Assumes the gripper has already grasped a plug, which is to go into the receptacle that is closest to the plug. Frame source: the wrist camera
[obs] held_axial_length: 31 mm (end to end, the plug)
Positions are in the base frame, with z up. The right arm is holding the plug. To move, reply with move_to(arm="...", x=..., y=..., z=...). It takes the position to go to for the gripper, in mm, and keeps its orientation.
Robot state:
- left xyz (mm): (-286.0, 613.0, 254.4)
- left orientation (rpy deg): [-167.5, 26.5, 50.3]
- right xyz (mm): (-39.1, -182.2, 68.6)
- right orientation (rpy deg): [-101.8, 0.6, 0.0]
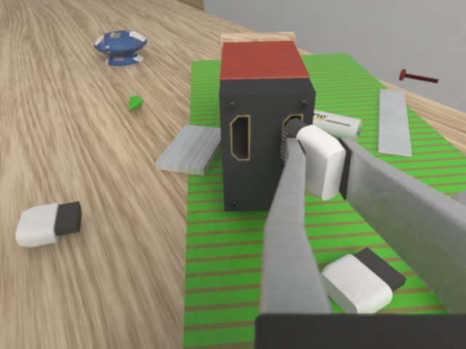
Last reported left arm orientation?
[-167.5, 26.5, 50.3]

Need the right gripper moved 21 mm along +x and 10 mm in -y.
move_to(arm="right", x=-18.1, y=-192.2, z=68.6)
